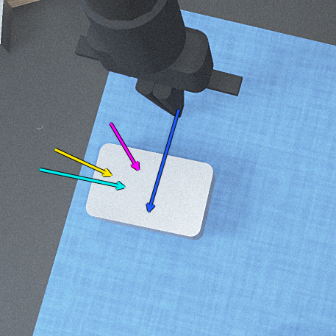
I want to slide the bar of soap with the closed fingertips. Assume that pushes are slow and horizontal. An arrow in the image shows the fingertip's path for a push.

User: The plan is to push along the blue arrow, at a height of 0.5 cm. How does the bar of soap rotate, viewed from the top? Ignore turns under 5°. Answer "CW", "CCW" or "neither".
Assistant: neither
